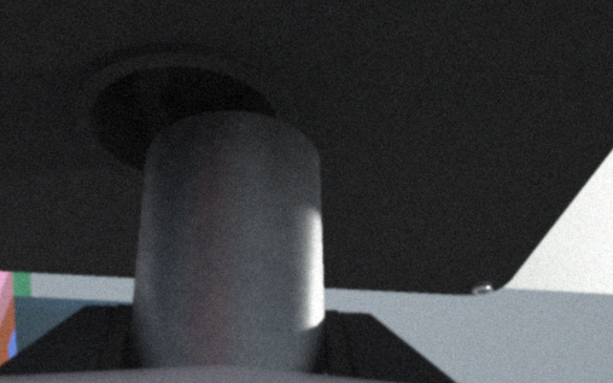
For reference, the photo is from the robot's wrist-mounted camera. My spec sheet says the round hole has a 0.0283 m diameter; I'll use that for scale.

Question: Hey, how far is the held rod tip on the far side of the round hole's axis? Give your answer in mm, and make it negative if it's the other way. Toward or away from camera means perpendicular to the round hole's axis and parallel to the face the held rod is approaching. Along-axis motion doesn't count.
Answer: -4.1

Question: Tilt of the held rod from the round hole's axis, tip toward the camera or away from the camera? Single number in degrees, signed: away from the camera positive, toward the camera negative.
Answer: 2

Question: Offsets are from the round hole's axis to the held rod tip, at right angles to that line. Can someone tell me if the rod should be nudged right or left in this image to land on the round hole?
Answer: It should be nudged left.

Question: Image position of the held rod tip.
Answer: [232, 165]

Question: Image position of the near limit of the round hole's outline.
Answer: [185, 66]

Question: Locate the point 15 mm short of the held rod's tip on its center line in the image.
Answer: [229, 258]

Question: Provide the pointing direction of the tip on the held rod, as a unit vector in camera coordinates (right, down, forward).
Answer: [0.02, -0.86, 0.51]

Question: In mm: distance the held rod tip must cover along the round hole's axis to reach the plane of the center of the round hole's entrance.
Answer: 9.1 mm

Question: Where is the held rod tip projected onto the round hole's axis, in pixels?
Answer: [181, 179]

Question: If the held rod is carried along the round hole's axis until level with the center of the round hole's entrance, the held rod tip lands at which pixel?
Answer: [234, 114]
